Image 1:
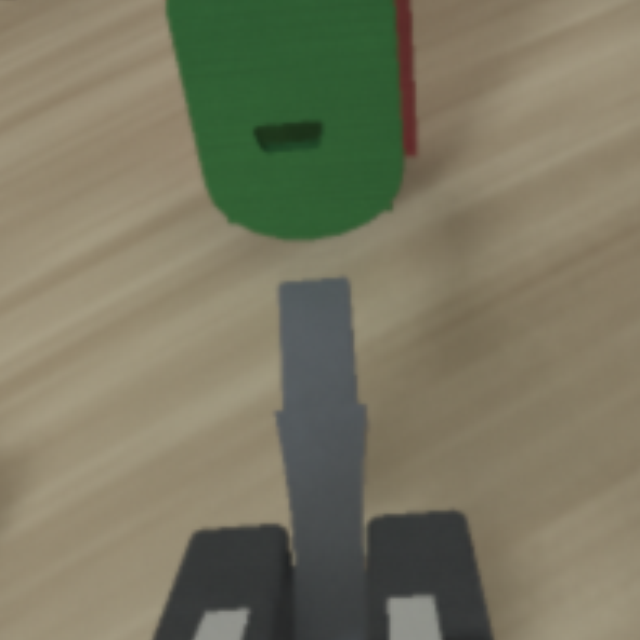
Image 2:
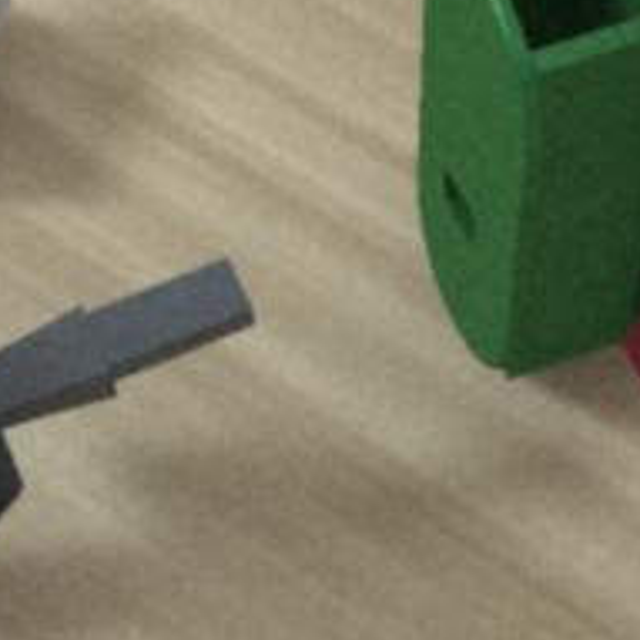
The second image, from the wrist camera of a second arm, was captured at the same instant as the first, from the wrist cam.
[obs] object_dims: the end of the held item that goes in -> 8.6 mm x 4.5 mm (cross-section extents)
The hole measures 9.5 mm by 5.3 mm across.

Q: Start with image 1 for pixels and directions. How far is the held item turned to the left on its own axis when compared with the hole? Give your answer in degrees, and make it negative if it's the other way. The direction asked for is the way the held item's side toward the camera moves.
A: 0

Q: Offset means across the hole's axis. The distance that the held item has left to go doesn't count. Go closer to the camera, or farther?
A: Farther.

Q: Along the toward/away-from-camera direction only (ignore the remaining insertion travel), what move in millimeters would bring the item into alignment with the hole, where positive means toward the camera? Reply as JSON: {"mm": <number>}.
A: {"mm": -1.2}

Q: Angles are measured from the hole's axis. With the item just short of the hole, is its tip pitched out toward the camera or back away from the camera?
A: Out toward the camera

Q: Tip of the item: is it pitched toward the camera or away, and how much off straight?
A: Toward, 6°

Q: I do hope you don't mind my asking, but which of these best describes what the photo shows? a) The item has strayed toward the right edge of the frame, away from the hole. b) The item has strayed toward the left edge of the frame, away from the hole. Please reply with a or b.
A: a

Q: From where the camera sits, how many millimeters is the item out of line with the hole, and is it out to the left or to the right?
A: 2.4 mm, to the right
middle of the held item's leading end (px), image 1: (314, 289)
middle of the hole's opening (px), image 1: (289, 137)
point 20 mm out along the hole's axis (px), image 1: (293, 245)
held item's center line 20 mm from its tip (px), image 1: (322, 434)
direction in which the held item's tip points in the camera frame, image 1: [-0.05, -0.94, 0.32]
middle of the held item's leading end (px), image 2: (242, 292)
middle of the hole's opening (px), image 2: (459, 208)
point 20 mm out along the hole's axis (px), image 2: (302, 260)
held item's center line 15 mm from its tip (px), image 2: (122, 341)
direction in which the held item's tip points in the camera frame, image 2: [0.92, -0.38, 0.06]
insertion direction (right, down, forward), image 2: [0.93, -0.33, 0.15]
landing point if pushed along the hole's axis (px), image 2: (468, 218)
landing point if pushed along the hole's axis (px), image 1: (307, 130)

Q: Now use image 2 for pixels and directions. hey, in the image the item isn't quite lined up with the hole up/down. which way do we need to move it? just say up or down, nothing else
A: up

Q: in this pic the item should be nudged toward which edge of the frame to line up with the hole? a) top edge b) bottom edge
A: a
